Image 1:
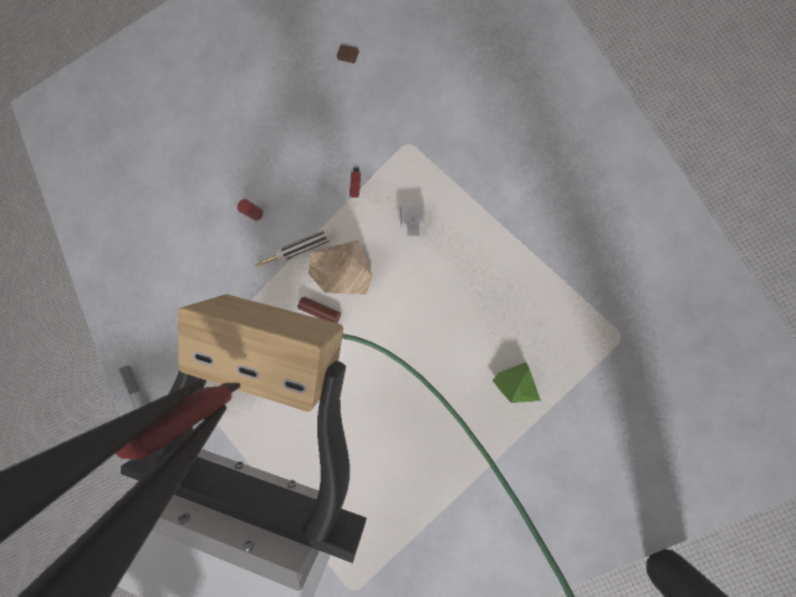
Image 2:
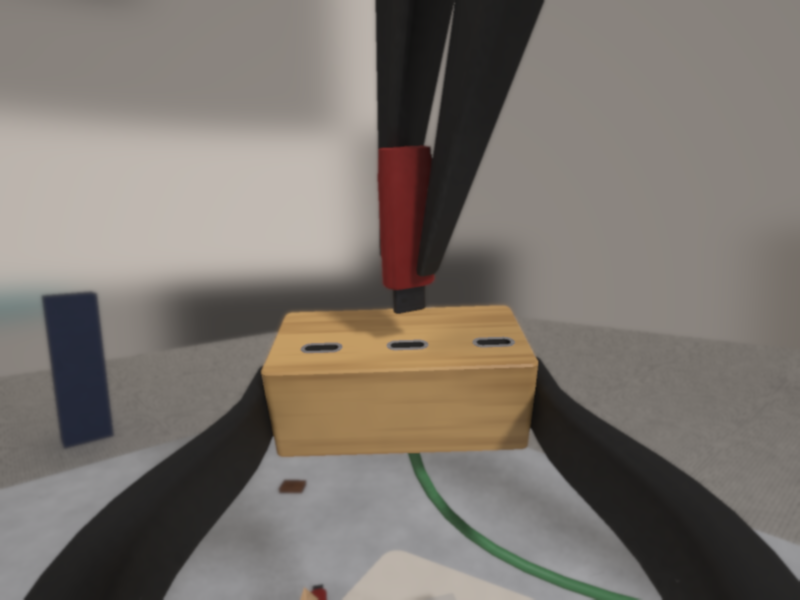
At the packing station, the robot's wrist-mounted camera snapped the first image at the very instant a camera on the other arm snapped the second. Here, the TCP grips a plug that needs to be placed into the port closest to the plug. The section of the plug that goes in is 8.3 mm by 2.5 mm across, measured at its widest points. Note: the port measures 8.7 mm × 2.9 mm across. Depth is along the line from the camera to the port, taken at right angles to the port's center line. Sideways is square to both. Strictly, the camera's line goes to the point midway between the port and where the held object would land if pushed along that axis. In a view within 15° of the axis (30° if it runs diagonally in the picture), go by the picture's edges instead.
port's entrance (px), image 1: (247, 372)
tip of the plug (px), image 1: (232, 385)
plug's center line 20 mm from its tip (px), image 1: (187, 413)
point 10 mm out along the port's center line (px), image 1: (230, 384)
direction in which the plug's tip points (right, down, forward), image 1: [0.19, -0.18, 0.97]
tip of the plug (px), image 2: (409, 310)
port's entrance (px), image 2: (407, 345)
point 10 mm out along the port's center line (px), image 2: (406, 309)
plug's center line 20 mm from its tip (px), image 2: (407, 229)
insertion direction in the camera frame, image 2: [0.03, 0.90, 0.44]
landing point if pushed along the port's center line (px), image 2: (410, 345)
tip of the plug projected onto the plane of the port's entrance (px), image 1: (249, 373)

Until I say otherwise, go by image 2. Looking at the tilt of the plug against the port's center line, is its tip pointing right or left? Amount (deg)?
0°

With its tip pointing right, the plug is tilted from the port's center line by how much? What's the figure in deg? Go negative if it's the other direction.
0

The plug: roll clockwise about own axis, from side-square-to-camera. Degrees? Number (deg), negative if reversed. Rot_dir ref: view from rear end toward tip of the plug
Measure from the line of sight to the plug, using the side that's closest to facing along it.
-21

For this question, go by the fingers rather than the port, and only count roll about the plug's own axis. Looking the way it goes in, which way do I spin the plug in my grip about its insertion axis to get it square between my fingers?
Counterclockwise

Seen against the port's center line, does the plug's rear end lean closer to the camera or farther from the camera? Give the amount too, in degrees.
4° farther

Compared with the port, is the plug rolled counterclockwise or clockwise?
counterclockwise

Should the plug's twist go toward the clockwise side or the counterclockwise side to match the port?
clockwise

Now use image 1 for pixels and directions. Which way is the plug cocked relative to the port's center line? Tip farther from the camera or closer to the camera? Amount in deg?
2° farther

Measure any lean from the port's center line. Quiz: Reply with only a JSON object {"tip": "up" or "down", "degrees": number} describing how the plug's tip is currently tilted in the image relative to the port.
{"tip": "down", "degrees": 3}

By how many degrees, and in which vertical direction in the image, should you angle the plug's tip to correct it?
3° up
